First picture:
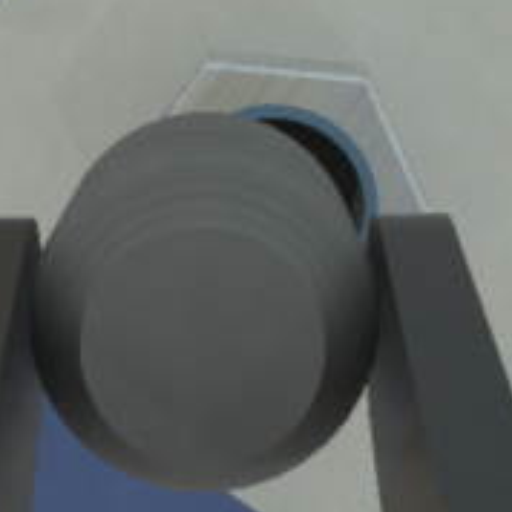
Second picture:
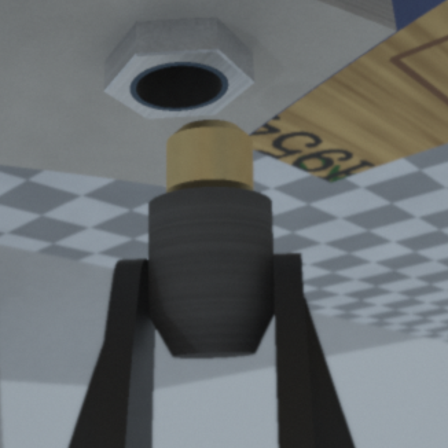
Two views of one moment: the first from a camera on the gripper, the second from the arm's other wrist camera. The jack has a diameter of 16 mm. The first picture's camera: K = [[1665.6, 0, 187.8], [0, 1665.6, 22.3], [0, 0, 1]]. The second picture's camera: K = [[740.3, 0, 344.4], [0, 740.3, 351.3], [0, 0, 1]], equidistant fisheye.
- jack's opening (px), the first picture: (273, 206)
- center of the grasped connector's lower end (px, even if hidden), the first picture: (207, 225)
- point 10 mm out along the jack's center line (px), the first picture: (271, 237)
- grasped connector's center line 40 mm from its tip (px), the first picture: (202, 346)
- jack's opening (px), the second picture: (179, 87)
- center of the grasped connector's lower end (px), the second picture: (209, 130)
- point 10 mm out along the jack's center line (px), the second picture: (180, 135)
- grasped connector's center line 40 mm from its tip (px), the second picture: (213, 353)
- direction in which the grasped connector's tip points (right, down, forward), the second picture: [-0.05, -1.00, 0.07]
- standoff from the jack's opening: 9.2 mm
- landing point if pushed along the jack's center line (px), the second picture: (207, 86)
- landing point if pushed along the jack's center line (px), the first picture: (213, 198)

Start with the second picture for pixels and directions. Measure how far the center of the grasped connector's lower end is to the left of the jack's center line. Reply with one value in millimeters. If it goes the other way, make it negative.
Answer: -5.3

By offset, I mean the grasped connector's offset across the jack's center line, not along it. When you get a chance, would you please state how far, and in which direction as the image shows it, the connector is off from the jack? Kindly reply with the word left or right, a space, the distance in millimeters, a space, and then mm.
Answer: right 5.3 mm

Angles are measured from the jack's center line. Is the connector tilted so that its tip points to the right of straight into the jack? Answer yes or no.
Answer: yes

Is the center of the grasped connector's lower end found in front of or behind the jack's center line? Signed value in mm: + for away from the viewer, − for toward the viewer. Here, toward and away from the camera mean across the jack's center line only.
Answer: 0.2

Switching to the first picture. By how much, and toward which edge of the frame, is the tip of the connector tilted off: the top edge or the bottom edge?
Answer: 5° toward the bottom edge

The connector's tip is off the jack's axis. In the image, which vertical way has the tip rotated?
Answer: Down
